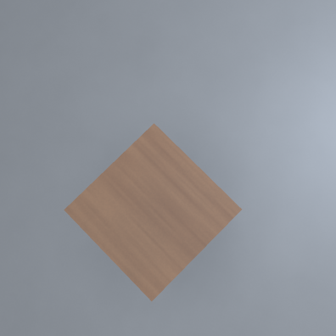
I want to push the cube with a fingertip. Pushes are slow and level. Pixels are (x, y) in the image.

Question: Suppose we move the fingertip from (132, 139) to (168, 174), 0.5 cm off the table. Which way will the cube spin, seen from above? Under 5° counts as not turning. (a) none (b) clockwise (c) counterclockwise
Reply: b
